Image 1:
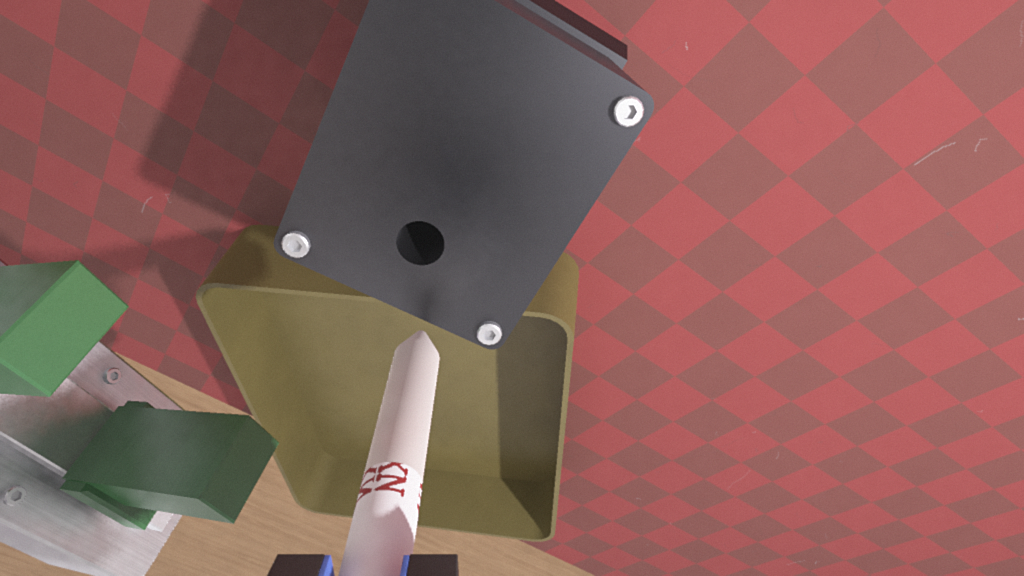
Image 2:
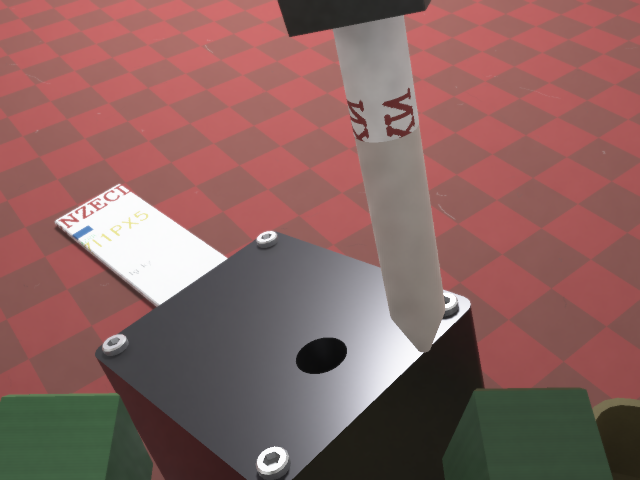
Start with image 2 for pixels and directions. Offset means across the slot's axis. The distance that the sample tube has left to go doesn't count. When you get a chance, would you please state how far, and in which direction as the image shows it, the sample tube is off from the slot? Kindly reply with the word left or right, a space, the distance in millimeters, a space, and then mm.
right 22.8 mm

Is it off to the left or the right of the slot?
right

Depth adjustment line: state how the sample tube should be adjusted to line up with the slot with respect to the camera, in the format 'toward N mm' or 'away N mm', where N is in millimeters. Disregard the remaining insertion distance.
away 11.3 mm

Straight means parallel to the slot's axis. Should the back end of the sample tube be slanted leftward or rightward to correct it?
It should be slanted leftward.
